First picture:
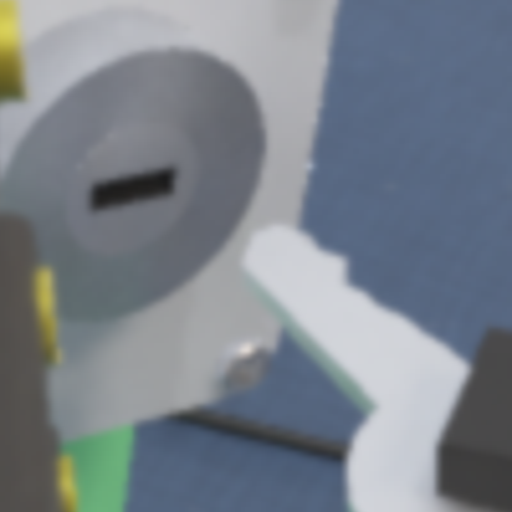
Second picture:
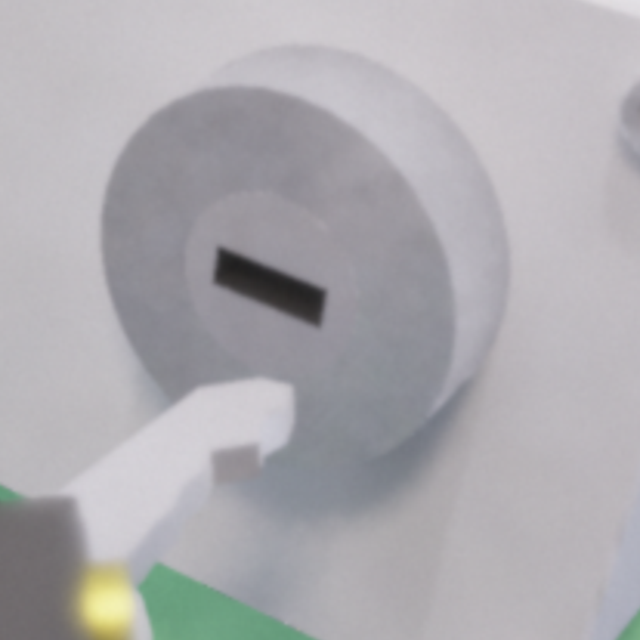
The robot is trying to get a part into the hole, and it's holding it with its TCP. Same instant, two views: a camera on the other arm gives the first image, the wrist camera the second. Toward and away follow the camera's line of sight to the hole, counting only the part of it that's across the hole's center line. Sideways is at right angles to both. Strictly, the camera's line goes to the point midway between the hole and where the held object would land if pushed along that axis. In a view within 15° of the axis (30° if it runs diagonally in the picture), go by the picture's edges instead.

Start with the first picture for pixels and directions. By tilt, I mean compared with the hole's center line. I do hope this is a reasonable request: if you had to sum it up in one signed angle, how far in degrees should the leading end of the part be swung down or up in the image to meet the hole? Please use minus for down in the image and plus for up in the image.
-2°
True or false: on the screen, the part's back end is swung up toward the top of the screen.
False
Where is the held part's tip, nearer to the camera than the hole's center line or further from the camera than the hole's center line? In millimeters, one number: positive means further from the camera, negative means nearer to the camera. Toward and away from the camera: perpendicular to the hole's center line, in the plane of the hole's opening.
5.6
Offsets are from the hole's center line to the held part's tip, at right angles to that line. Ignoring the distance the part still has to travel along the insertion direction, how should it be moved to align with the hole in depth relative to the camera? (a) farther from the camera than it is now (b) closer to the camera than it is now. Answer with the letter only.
b
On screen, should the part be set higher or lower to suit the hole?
lower
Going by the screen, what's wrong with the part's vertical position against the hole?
It's high
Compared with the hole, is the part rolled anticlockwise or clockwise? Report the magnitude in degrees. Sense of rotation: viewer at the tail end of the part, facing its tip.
13 degrees anticlockwise
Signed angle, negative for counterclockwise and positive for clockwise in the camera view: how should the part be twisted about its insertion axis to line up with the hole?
13°
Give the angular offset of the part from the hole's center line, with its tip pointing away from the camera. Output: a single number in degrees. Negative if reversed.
2
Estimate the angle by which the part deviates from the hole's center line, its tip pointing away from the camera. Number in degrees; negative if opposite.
2
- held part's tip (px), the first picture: (267, 239)
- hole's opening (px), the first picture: (132, 189)
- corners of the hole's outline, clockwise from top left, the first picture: (91, 183), (176, 165), (172, 194), (87, 213)
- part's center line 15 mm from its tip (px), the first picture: (358, 331)
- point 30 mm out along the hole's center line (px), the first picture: (314, 367)
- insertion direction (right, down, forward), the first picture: [-0.43, -0.45, 0.78]
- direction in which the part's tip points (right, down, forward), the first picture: [-0.39, -0.46, 0.80]
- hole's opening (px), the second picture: (269, 286)
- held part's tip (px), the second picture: (277, 399)
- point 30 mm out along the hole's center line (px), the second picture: (32, 474)
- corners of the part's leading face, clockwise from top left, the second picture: (260, 378), (292, 386), (294, 419), (262, 412)
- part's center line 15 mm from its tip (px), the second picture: (150, 497)
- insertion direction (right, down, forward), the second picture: [0.58, -0.52, 0.63]
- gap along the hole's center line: 11.7 mm
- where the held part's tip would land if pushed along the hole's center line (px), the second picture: (358, 328)
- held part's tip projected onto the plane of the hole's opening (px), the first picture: (199, 178)
